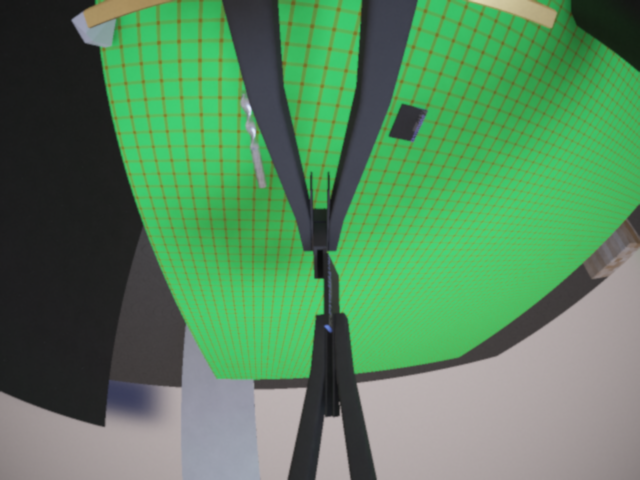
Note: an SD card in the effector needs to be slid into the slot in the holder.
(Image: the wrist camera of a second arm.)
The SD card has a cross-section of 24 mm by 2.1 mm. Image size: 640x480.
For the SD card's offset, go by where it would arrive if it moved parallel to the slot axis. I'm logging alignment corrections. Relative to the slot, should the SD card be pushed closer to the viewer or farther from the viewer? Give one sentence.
It should be pushed farther from the viewer.

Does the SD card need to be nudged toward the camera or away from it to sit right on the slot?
Away from it

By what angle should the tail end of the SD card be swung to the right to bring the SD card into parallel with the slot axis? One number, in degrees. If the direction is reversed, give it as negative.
1

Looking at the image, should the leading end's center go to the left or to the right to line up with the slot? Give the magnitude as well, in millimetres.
Left, 6 mm

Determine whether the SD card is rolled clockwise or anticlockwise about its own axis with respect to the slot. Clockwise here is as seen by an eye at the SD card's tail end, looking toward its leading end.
Anticlockwise

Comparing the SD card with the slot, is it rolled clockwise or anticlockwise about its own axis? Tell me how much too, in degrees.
Anticlockwise, 14°

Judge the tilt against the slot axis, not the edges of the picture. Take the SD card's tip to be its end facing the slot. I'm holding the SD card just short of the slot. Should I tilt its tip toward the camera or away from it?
Away from the camera.

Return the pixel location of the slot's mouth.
(319, 264)

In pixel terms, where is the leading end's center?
(331, 265)

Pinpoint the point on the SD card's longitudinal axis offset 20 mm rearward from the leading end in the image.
(332, 306)

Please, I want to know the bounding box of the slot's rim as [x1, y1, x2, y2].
[316, 249, 323, 277]

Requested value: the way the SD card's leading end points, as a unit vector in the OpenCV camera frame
[0.01, -0.85, 0.52]

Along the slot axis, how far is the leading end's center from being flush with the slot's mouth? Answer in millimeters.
1 mm

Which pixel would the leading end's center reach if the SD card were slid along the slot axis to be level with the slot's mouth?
(331, 262)

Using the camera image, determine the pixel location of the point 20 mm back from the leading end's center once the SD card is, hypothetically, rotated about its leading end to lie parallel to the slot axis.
(332, 304)
